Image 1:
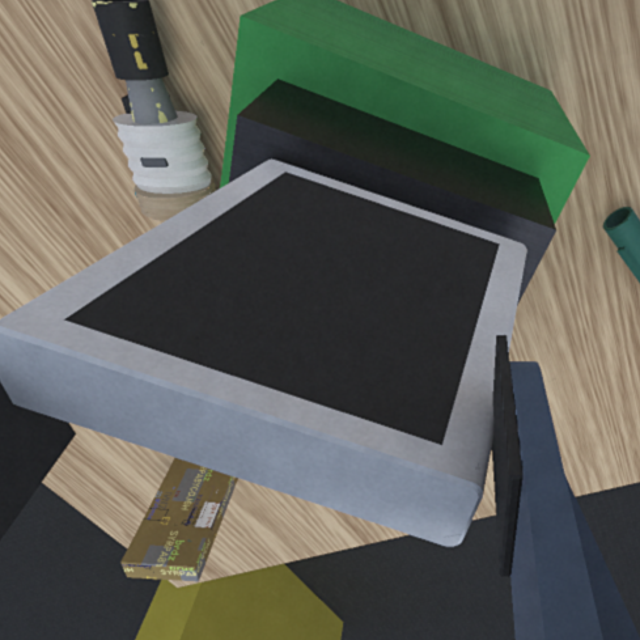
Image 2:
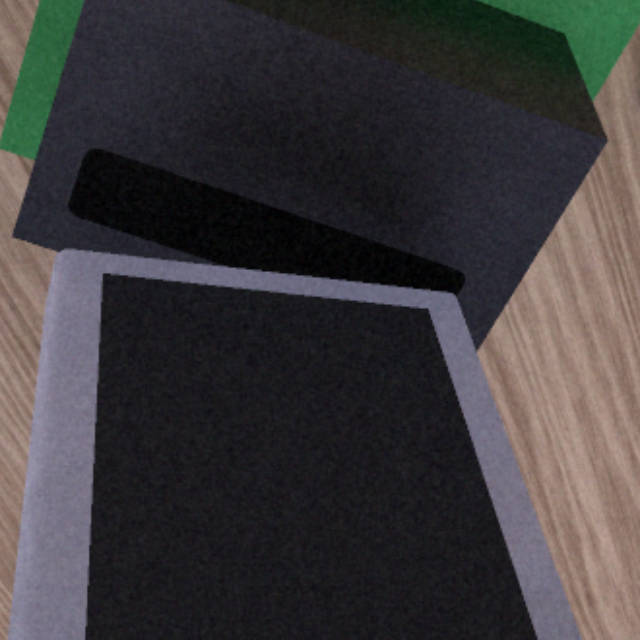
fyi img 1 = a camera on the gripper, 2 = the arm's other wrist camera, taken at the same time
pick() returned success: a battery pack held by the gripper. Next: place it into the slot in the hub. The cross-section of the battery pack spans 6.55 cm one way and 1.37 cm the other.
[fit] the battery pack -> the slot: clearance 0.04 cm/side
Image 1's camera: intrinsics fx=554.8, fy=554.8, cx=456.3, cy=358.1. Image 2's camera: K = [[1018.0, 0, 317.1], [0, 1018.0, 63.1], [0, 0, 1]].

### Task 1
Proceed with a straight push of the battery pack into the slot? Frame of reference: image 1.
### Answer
Not yet. Swing the battery pack's rear end 11° to the right, pivoting on its leading end. Twist it 5° clockwise, as seen from its rear end. Move the battery pack 5 mm further from the camera. Then slide it straight in.
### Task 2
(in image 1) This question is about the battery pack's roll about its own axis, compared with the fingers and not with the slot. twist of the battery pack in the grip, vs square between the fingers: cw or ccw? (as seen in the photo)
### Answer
cw
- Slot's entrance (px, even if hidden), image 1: (392, 231)
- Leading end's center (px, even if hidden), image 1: (392, 226)
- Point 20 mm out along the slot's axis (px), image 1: (385, 269)
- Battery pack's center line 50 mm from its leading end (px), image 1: (314, 333)
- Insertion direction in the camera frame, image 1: [-0.01, -0.62, 0.79]
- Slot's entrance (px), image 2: (269, 243)
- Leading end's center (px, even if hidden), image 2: (258, 301)
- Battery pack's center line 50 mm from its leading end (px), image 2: (298, 600)
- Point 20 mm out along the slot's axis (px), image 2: (258, 327)
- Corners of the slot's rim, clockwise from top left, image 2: (87, 144), (470, 273), (434, 334), (64, 213)
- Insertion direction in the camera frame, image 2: [0.04, -0.46, 0.89]
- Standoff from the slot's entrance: 8 mm
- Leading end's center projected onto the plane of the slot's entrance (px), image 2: (262, 268)
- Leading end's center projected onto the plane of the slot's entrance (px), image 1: (395, 213)
